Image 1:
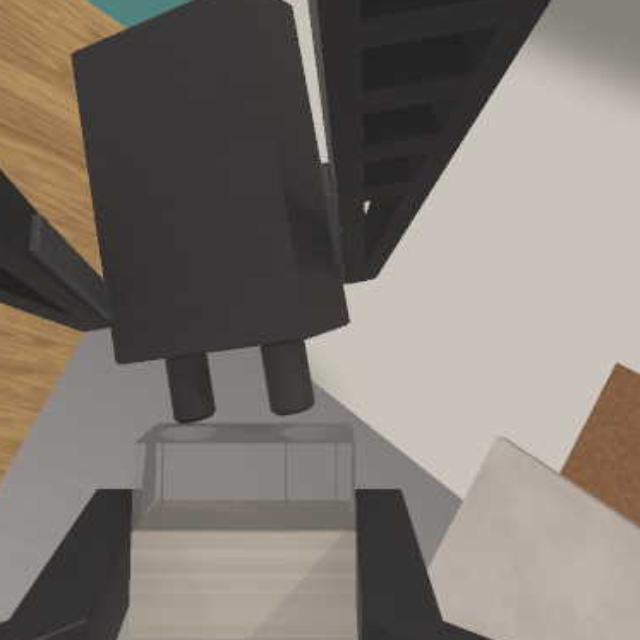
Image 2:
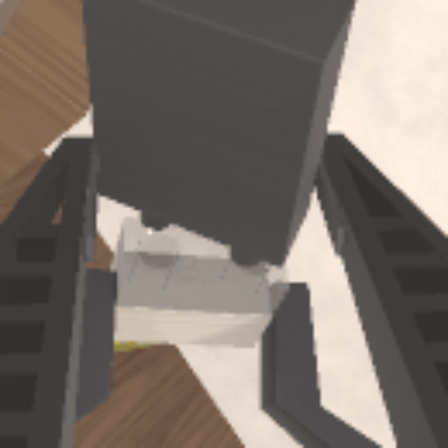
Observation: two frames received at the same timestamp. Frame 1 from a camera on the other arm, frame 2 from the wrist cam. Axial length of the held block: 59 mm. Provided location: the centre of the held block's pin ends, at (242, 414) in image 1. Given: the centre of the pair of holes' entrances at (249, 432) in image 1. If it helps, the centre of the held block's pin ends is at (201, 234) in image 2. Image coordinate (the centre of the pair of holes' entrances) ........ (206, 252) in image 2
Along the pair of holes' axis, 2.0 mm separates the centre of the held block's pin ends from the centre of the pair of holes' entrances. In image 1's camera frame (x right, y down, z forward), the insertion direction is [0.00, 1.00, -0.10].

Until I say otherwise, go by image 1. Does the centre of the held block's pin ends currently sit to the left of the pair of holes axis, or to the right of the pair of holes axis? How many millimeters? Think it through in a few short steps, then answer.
Tip at (242, 414), pair of holes at (249, 432)
Gap along the axis ≈ 2.0 mm
Pushed straight in, it lands at (242, 428)
Its miss has a component of 7.2 px left
Scale that way ≈ 7.0 px/mm
Offset = 7.2 / 7.0 = 1.0 mm
Answer: 1.0 mm left
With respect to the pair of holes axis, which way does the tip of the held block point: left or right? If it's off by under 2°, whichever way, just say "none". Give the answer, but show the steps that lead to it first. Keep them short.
Tip at (242, 414)
50 mm back along its center line: (188, 85)
If it were straight, that would be at (246, 80)
The difference has a component of 58.3 px left
At about 6.6 px/mm, that's 58.3 / 6.6 = 8.8 mm
Its tail end leans asin(8.8 / 50) = 10° that way, so its tip points right
Answer: right
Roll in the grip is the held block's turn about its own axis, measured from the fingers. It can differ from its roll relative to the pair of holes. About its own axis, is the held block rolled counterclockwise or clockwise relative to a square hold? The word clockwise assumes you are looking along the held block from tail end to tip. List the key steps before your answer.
Across its tip, its midline runs from (179, 420) to (312, 409)
Square in the fingers, that would run from (163, 429) to (322, 400)
So it's rolled about 27° clockwise
Answer: clockwise
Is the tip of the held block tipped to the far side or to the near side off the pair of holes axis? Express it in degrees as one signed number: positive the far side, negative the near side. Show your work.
If it were straight, the held block would be seen about 78° from end-on
It's seen about 80° from end-on
Its tail end leans 80 - 78 = 2° to the far side, so its tip points to the near side
Answer: -2
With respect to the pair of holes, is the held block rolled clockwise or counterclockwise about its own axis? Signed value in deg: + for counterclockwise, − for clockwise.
-27
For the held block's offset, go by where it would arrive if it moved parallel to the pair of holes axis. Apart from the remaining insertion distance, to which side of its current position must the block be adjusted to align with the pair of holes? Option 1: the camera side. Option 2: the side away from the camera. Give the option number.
1
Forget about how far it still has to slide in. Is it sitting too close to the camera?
No
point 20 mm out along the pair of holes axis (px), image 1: (251, 291)
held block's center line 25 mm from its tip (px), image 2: (207, 149)
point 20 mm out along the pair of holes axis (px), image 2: (233, 188)
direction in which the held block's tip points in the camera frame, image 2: [-0.03, 0.63, 0.78]
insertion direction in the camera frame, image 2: [-0.21, 0.62, 0.76]
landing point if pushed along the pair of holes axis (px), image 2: (198, 240)
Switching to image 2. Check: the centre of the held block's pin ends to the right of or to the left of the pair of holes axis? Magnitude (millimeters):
2.1 mm left
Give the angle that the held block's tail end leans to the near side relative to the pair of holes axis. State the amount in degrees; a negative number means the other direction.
4
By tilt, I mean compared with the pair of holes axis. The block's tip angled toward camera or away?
away
